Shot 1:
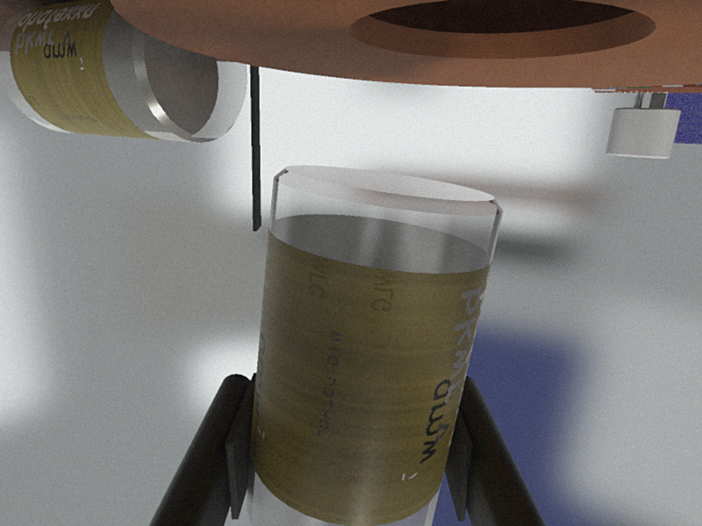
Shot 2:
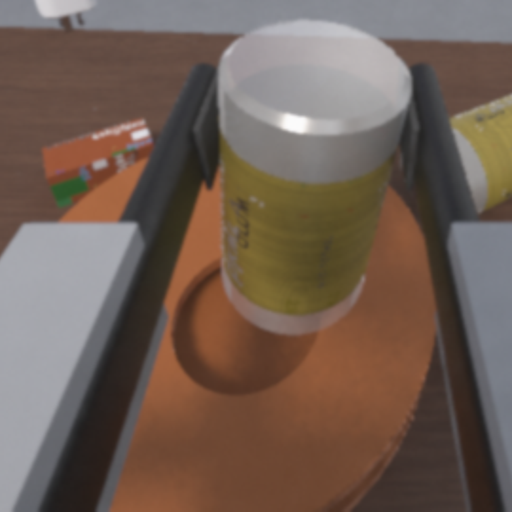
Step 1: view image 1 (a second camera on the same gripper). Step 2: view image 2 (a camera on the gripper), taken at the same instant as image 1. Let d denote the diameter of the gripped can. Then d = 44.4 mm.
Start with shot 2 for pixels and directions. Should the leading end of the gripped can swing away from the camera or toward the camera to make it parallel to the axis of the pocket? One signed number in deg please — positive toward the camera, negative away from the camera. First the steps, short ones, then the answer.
Leading end at (294, 265)
50 mm back along its center line: (307, 149)
If it were straight, that would be at (290, 147)
The difference has a component of 3.2 px toward the camera
At about 2.67 px/mm, that's 3.2 / 2.67 = 1.2 mm
Its tail end leans asin(1.2 / 50) = 1° that way, so its leading end points away from the camera
Answer: +1
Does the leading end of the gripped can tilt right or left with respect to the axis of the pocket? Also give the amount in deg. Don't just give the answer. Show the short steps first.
Leading end at (294, 265)
50 mm back along its center line: (307, 149)
If it were straight, that would be at (290, 147)
The difference has a component of 16.6 px right
At about 3.85 px/mm, that's 16.6 / 3.85 = 4.3 mm
Its tail end leans asin(4.3 / 50) = 5° that way, so its leading end points left
Answer: 5 degrees left
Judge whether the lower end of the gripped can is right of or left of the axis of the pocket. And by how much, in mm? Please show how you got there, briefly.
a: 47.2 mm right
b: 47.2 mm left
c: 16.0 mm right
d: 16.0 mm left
Leading end at (294, 265), pocket at (248, 312)
Gap along the axis ≈ 26.2 mm
Pushed straight in, it lands at (295, 312)
Its miss has a component of 47.5 px right
Scale that way ≈ 2.96 px/mm
Offset = 47.5 / 2.96 = 16.0 mm
Answer: c
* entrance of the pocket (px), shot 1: (489, 37)
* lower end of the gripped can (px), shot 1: (388, 180)
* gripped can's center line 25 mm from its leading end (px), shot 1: (370, 299)
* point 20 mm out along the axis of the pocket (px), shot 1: (475, 151)
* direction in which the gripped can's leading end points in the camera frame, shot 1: [0.13, -0.95, -0.27]
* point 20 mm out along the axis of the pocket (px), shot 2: (243, 277)
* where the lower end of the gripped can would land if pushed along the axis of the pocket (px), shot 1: (398, 33)
